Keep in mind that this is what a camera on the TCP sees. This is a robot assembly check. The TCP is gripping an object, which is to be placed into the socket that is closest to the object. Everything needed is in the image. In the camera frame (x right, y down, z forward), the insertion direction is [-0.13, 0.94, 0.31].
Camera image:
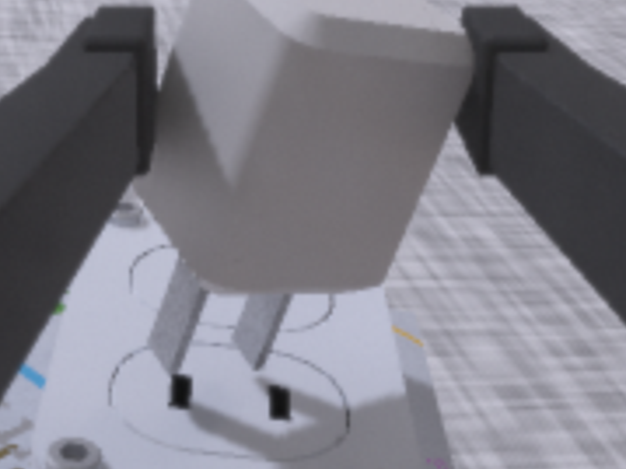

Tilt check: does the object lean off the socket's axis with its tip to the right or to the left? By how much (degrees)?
12° left

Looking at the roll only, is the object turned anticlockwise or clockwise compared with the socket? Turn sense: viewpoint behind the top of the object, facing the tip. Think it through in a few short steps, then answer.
Across its tip, its midline runs from (156, 361) to (250, 356)
Matched to the socket, that would run from (151, 343) to (257, 374)
So it's rolled about 29° anticlockwise
So: anticlockwise

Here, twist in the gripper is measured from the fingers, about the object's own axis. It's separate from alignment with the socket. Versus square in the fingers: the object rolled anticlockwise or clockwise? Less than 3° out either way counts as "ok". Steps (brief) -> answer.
Across its tip, its midline runs from (156, 361) to (250, 356)
Square in the fingers, that would run from (151, 343) to (257, 373)
So it's rolled about 29° anticlockwise
So: anticlockwise

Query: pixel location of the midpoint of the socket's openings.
(230, 397)

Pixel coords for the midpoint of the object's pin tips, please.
(204, 358)

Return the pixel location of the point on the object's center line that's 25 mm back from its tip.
(268, 192)

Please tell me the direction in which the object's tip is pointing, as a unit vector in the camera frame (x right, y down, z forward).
[-0.32, 0.88, 0.34]

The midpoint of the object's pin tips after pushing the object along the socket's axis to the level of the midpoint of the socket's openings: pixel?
(200, 387)

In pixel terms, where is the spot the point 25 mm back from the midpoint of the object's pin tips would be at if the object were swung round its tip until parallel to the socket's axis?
(229, 180)
